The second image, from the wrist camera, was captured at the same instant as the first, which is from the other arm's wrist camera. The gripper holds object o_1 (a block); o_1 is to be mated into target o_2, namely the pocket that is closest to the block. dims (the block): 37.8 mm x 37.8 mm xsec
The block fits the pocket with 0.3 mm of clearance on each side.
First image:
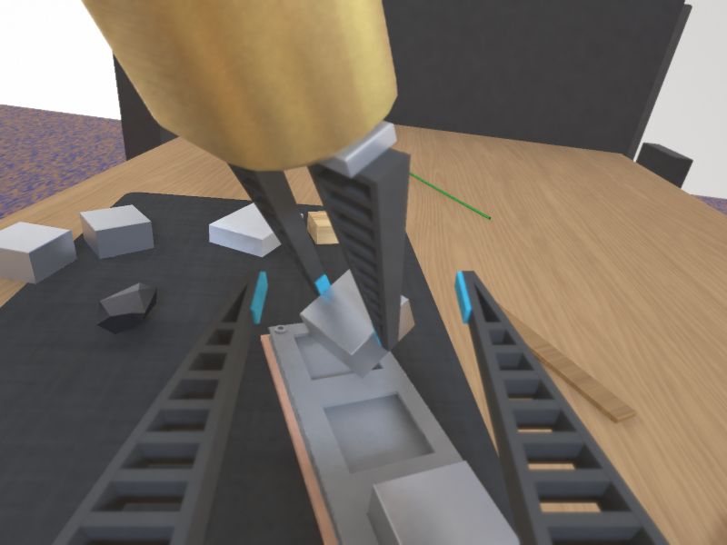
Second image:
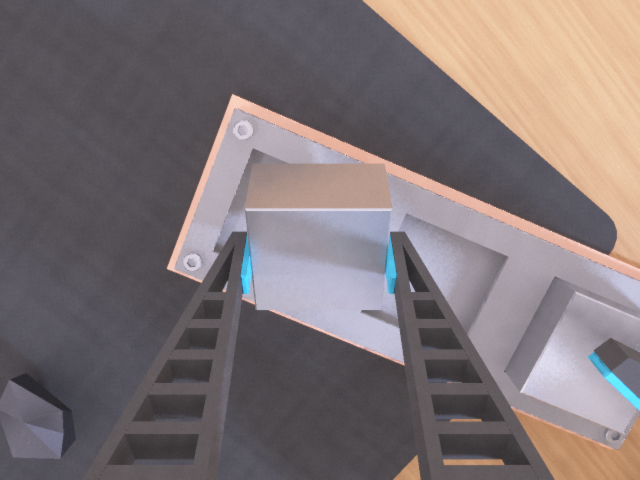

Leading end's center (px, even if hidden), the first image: (362, 332)
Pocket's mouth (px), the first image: (336, 350)
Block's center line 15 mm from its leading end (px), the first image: (356, 315)
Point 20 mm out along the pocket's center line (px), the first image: (339, 319)
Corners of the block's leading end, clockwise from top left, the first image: (314, 338), (363, 292), (413, 325), (362, 377)
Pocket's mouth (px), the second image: (284, 222)
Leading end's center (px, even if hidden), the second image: (318, 215)
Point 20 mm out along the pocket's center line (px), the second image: (279, 234)
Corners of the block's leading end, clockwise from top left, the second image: (254, 163), (382, 163), (374, 259), (262, 259)
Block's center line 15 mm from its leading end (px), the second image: (318, 246)
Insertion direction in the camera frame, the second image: [0.03, -0.20, 0.98]
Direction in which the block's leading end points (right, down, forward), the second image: [0.00, -0.64, 0.77]
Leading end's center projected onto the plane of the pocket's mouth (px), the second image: (319, 206)
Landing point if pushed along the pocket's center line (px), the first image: (359, 358)
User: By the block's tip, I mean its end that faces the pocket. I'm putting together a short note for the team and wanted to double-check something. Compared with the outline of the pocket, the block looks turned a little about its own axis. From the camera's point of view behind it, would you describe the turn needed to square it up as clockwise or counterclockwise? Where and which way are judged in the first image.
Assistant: Clockwise
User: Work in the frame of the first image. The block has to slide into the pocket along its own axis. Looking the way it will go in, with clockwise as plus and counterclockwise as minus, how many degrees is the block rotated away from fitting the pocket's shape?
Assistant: -22°
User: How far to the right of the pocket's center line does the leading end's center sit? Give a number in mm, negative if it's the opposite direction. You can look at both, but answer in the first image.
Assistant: 13
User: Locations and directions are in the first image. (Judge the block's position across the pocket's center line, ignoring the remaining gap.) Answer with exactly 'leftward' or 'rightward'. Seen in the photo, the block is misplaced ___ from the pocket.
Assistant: rightward
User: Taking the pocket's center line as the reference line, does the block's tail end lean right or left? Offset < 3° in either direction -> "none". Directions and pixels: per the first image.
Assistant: Left
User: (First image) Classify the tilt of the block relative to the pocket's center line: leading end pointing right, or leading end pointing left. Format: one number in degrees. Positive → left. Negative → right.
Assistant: -18
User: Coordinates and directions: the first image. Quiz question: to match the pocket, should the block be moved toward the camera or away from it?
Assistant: Away from it
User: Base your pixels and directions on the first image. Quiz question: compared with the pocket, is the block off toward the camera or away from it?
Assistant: Toward it
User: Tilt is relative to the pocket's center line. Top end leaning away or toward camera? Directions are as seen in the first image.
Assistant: toward
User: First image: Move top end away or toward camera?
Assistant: away
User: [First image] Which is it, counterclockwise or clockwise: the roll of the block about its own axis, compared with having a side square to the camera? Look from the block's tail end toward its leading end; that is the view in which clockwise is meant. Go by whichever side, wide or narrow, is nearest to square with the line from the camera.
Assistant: Counterclockwise
